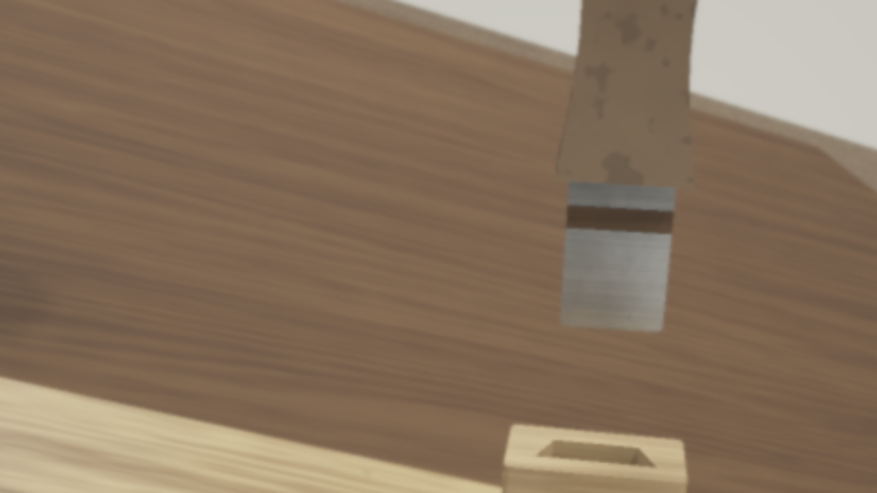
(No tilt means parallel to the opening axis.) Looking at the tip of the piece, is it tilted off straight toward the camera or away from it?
Away
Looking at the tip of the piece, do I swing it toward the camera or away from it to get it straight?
Toward
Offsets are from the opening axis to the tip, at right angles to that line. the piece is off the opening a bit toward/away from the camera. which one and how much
away, 13.6 mm
